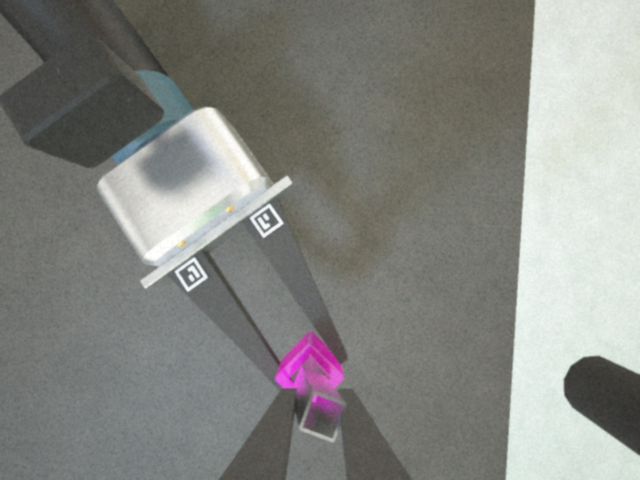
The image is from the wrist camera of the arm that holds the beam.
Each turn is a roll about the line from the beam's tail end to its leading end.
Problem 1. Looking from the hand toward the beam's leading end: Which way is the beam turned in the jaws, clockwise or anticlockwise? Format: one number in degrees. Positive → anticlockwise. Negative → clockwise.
-21

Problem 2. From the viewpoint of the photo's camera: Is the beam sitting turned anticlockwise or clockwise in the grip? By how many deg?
21° clockwise

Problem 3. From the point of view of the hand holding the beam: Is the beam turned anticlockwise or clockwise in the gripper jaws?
Clockwise
